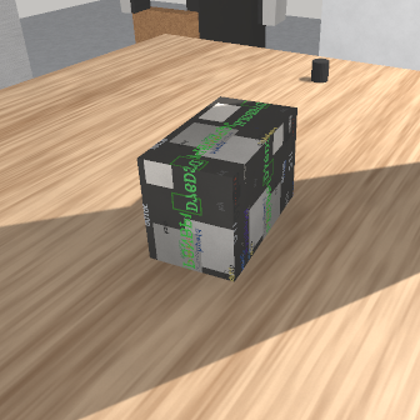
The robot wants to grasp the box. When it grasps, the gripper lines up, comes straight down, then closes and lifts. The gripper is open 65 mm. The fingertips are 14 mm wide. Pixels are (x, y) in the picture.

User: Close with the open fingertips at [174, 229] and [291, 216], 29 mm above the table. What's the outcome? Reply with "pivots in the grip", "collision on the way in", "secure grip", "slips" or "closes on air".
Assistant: collision on the way in
